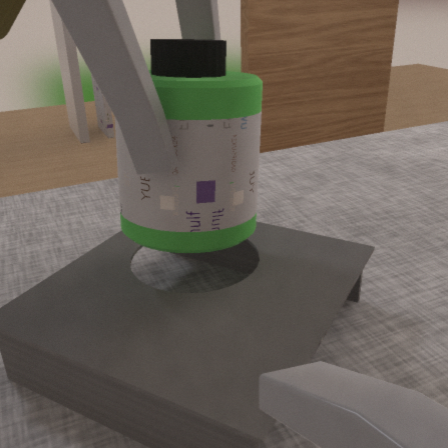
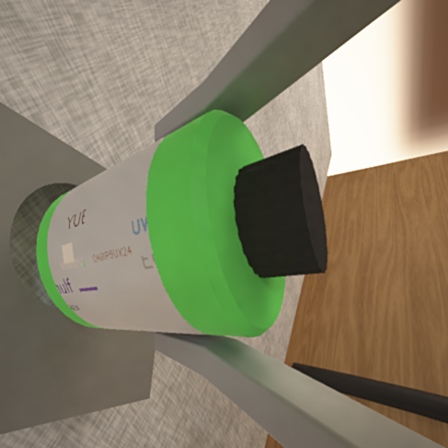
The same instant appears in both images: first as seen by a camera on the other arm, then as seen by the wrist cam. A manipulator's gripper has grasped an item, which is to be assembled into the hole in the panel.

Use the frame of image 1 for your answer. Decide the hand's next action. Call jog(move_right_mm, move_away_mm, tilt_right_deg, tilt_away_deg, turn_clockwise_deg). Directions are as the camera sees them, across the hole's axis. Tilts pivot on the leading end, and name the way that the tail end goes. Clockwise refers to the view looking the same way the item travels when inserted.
jog(1.8, 5.3, -3, -5, 0)
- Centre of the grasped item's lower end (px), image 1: (189, 227)
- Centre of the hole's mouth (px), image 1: (195, 256)
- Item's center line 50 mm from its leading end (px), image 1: (188, 103)
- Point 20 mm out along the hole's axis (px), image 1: (192, 215)
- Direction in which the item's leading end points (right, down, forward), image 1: [-0.02, 0.93, 0.36]
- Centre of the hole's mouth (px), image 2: (74, 247)
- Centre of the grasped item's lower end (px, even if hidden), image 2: (99, 258)
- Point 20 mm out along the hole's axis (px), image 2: (103, 243)
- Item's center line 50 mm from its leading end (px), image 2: (216, 231)
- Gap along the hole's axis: 16.9 mm
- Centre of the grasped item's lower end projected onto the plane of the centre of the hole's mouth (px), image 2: (75, 259)
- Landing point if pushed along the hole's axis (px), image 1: (191, 263)
